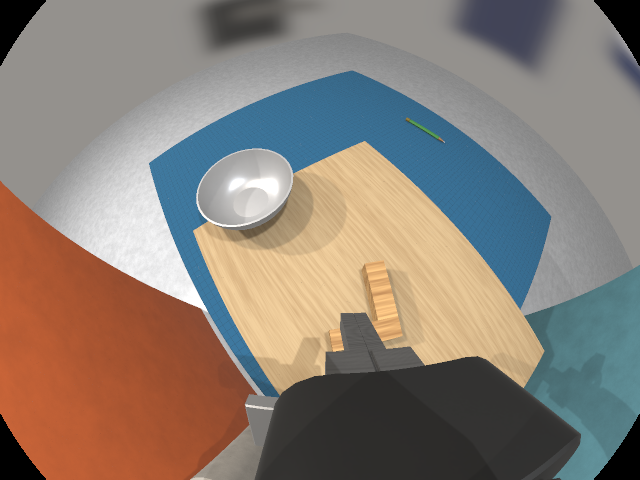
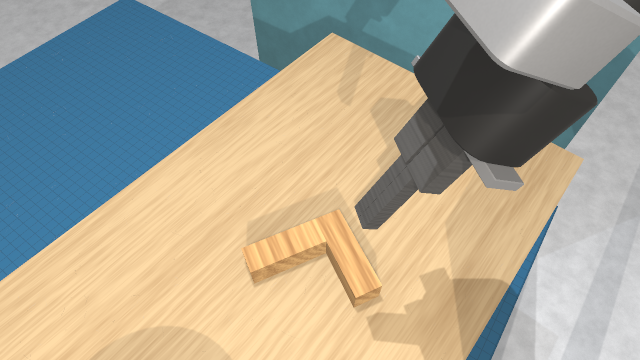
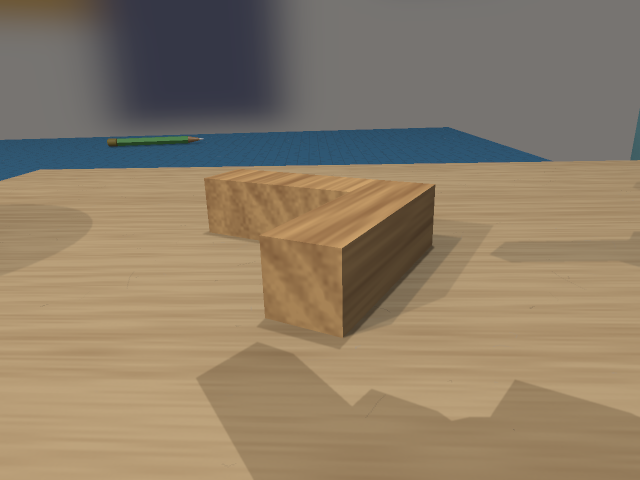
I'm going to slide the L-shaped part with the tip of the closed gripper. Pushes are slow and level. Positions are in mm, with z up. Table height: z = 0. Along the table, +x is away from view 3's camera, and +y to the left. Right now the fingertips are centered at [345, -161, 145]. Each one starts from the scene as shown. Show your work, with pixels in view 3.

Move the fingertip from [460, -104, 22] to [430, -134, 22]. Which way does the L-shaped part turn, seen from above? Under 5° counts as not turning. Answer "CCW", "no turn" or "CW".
Center of mass: [323, 223]
Path: [196, 175] to [243, 185]
The line of the push goes through the center of mass.
That leaves almost no lever to turn it.
Answer: no turn

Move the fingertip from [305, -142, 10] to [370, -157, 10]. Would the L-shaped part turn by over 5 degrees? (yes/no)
Center of mass: [323, 223]
Path: [200, 348] to [284, 251]
Looking along the push, its line passes 9 mm left of the center of mass.
The fingertip meets that side 44° from head-on, so it slides along it, and the force ends up near the center of mass.
Answer: no

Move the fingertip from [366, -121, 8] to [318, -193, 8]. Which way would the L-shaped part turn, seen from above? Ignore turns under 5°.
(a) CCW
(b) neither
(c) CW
Center of mass: [323, 223]
Path: [183, 262] to [407, 321]
Looking along the push, its line passes 50 mm right of the center of mass.
Pushing on the right turns it counterclockwise.
Answer: a

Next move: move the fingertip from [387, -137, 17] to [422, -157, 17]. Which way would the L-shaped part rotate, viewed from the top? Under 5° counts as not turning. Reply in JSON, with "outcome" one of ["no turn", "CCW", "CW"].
Center of mass: [323, 223]
Path: [236, 219] to [290, 197]
Looking along the push, its line passes 27 mm left of the center of mass.
Pushing on the left turns it clockwise.
Answer: {"outcome": "CW"}
